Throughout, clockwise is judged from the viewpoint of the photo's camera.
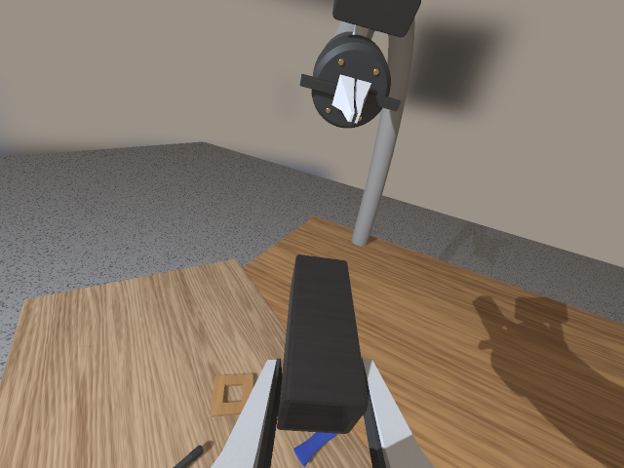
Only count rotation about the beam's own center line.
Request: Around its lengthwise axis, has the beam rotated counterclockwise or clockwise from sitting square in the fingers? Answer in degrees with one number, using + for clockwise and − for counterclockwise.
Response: 11
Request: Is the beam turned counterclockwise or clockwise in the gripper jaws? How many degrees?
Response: clockwise, 11°
